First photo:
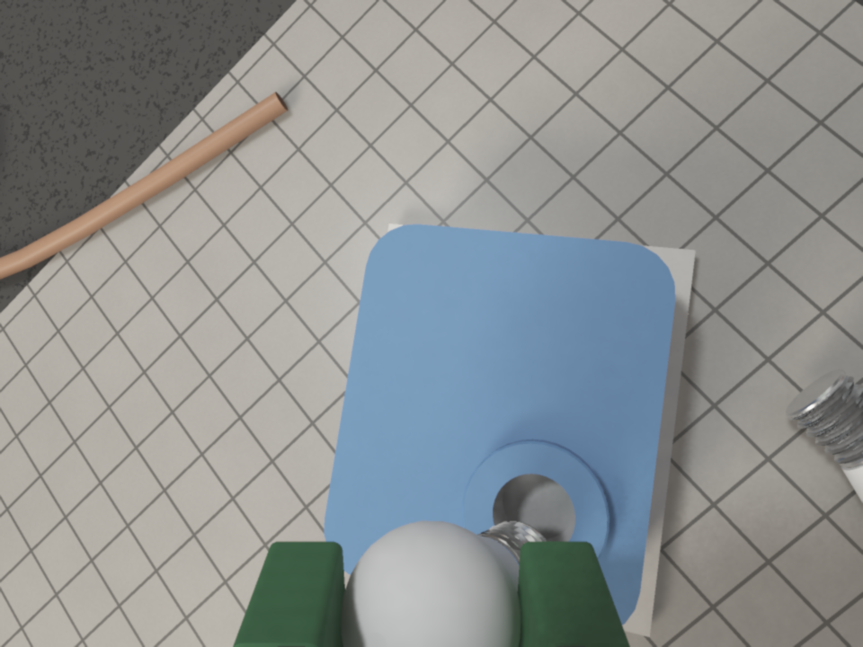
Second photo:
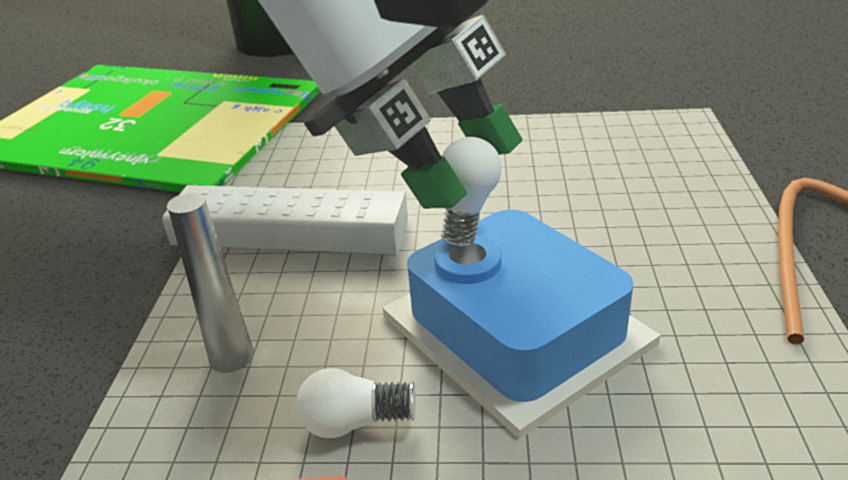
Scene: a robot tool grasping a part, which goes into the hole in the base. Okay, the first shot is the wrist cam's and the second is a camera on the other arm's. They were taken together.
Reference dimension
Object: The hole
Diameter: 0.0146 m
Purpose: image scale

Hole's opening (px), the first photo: (533, 515)
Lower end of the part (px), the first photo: (519, 560)
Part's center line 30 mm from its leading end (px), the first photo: (427, 616)
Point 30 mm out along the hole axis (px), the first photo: (514, 561)
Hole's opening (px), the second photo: (467, 253)
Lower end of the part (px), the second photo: (457, 239)
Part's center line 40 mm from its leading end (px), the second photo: (475, 140)
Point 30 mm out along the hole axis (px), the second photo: (465, 186)
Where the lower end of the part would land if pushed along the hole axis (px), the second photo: (457, 243)
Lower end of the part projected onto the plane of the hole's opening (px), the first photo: (520, 557)

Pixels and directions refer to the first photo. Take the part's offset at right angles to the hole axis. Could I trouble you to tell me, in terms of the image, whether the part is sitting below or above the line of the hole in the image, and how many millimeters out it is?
Below, 7.4 mm

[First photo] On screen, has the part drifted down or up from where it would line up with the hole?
Down

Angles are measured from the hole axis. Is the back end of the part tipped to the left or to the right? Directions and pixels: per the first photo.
left

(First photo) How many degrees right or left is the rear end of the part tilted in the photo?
18° left.

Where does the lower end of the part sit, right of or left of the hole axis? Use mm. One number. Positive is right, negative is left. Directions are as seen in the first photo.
-2.4

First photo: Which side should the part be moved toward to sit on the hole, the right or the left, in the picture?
right

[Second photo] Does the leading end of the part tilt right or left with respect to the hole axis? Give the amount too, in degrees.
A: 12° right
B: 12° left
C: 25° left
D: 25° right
B

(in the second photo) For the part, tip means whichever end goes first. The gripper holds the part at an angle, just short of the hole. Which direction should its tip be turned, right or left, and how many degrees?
Right, 12 degrees
